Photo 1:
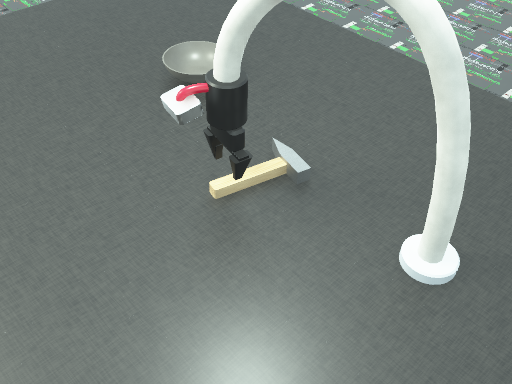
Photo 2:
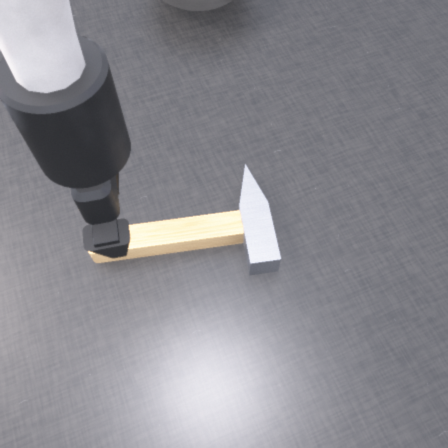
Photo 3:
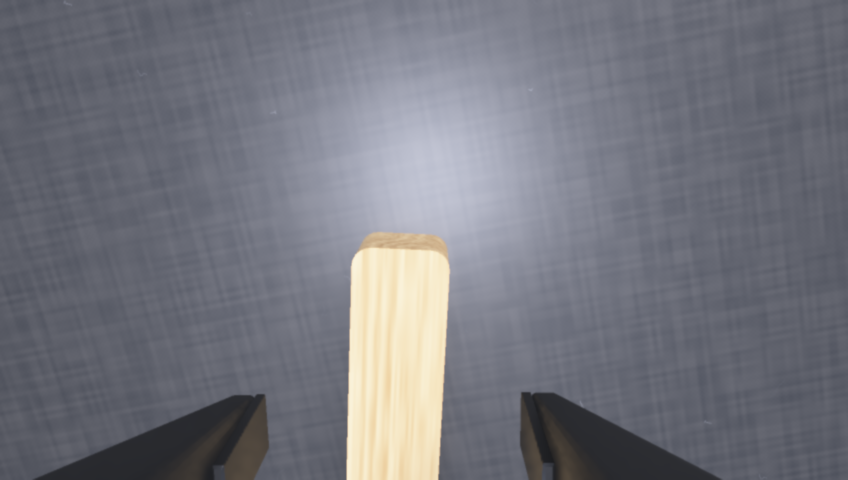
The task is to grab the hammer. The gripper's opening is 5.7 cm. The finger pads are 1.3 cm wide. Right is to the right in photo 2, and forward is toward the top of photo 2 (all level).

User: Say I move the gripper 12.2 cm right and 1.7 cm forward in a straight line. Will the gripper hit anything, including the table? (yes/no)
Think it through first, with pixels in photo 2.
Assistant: Path of the gripper's tip: (115, 222) to (250, 205)
Height above the table: 5.0 cm to 5.0 cm
Nothing is in the way.
Answer: no
